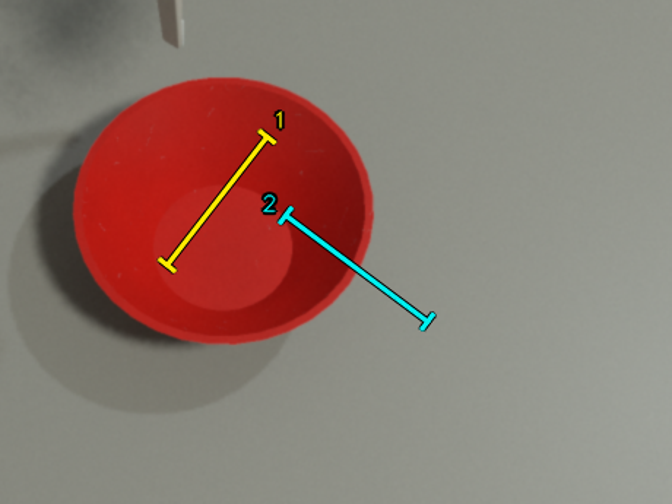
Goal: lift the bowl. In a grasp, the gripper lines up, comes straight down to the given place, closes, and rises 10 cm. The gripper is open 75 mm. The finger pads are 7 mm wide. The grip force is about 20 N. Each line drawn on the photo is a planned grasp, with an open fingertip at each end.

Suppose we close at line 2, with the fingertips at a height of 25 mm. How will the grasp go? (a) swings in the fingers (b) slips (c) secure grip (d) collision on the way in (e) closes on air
a
